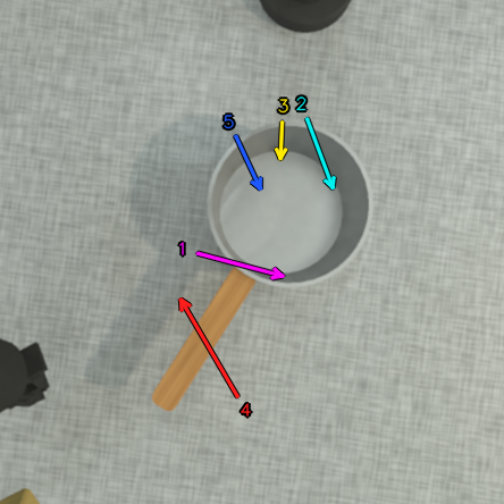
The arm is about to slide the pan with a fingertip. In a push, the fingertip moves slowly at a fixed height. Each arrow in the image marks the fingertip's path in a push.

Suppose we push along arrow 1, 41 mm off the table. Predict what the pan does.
It slides, and turns counterclockwise by about 30° (seen from above).
